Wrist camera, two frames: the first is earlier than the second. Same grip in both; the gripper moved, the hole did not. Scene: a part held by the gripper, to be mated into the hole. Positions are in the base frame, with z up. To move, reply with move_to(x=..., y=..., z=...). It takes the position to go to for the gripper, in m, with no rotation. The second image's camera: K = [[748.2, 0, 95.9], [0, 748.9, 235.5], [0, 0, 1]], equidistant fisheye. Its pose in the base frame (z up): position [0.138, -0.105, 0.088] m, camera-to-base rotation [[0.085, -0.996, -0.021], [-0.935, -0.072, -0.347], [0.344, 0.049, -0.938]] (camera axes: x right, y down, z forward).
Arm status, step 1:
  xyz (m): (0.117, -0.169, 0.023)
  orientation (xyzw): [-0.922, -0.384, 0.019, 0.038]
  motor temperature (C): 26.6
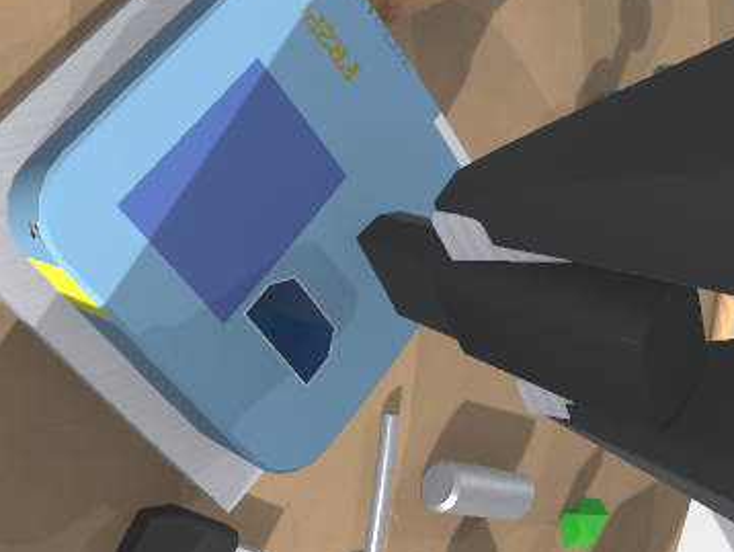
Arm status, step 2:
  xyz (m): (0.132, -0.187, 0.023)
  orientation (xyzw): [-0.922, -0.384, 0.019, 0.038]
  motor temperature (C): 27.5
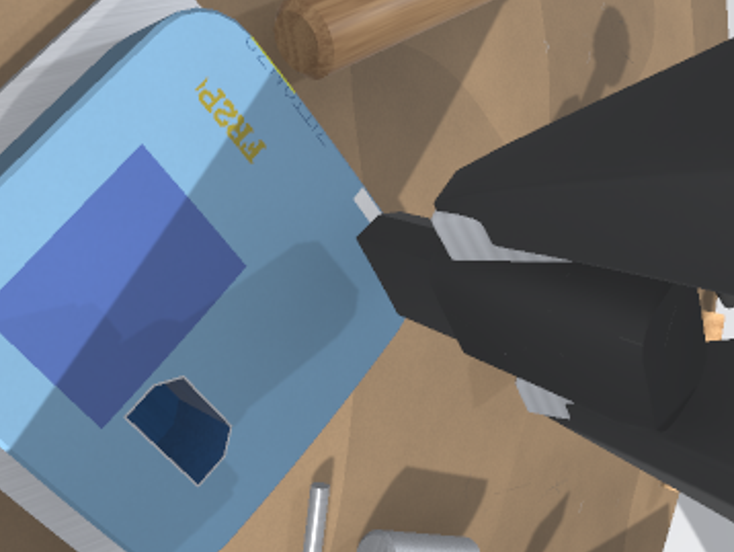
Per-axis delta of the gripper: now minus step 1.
(0.015, -0.018, 0.000)

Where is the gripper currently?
(0.132, -0.187, 0.023)

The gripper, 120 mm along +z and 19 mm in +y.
move_to(x=0.132, y=-0.168, z=0.143)
